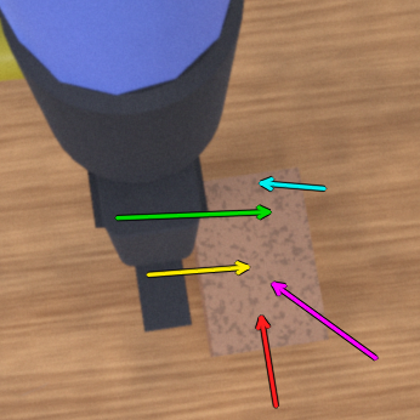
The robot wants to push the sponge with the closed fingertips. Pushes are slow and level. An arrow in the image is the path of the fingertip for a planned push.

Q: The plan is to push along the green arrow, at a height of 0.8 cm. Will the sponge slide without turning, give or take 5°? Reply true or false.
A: false
